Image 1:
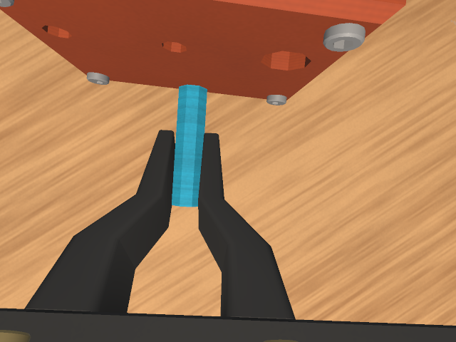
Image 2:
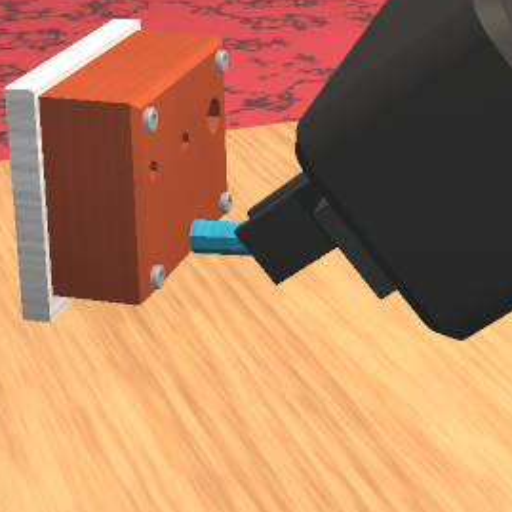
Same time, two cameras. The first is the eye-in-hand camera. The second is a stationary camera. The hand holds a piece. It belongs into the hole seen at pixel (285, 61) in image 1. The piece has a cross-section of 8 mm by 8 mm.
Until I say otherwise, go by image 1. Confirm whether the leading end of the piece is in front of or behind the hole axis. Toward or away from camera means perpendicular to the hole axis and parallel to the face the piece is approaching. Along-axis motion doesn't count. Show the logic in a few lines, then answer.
Image 1: tip at (193, 89), hole at (285, 61)
Image 2: tip at (194, 236), hole at (213, 115)
Let g be the gap along the axis, d the offset away from image 1's camera, and s the offset to the right in image 1
s ≈ -20.9 mm
In image 1 it looks 8.3 mm out along the axis: 0.93 g + 0.36 d + 0.07 s = 8.3
In image 2 it looks 31.5 mm across the axis (down is positive): 0.93 d - 0.38 s = 31.5
Solving: g = 0.7 mm, d = 25.3 mm
=> Behind
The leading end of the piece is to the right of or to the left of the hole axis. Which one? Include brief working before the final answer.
Tip at (193, 89), hole at (285, 61)
Gap along the axis ≈ 0.7 mm
Pushed straight in, it lands at (193, 87)
Its miss has a component of 85.8 px to the left
Scale that way ≈ 4.1 px/mm
Offset = 85.8 / 4.1 = 20.9 mm
=> Left
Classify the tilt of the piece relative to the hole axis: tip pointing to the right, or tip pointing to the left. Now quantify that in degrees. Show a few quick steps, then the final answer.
Tip at (193, 89)
30 mm back along its center line: (186, 193)
If it were straight, that would be at (183, 192)
The difference has a component of 4.3 px to the right
At about 3.46 px/mm, that's 4.3 / 3.46 = 1.2 mm
Its back end leans asin(1.2 / 30) = 2° that way, so its tip points to the left
=> 2° left
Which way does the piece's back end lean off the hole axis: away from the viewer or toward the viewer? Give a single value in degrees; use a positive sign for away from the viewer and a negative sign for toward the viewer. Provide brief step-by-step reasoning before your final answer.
Tip at (193, 89)
30 mm back along its center line: (186, 193)
If it were straight, that would be at (183, 192)
The difference has a component of 0.6 px toward the viewer
At about 0.55 px/mm, that's 0.6 / 0.55 = 1.1 mm
Its back end leans asin(1.1 / 30) = 2° that way, so its tip points away from the viewer
=> -2
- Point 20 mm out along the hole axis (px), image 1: (274, 161)
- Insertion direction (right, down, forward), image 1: [0.10, -0.99, -0.02]
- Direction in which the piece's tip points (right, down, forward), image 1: [0.06, -1.00, 0.02]
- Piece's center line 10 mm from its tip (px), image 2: (231, 238)
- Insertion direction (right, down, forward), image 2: [-0.96, -0.08, 0.28]
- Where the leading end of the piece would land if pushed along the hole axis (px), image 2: (192, 236)
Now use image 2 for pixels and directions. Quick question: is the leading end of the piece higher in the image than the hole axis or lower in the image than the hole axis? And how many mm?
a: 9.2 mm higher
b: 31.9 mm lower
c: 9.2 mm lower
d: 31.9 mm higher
b
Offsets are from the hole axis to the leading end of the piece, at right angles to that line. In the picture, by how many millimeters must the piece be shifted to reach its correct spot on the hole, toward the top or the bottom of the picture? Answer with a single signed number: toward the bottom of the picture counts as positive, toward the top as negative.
-31.9 mm
